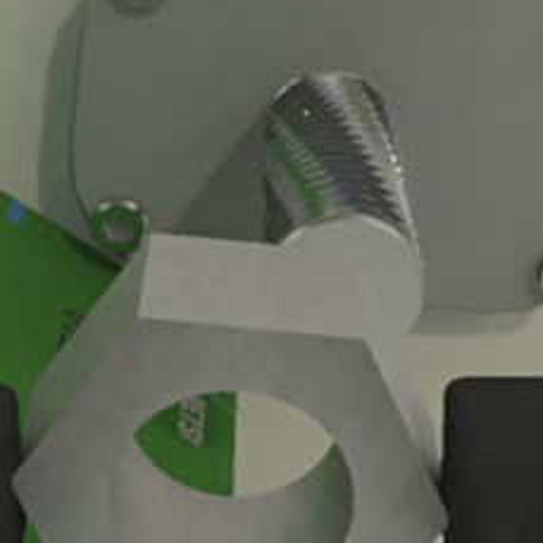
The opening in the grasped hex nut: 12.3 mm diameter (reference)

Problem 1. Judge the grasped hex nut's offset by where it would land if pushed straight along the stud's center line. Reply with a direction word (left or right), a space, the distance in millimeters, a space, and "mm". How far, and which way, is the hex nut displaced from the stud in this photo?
left 7.2 mm

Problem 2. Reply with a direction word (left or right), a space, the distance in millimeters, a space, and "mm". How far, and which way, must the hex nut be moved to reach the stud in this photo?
right 7.2 mm

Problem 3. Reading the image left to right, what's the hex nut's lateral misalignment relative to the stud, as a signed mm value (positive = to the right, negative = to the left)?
-7.2 mm

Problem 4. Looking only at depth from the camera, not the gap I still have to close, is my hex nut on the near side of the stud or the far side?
It's on the near side.

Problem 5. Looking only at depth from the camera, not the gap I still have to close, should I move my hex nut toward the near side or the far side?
Toward the far side.

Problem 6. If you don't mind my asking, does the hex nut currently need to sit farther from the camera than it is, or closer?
farther
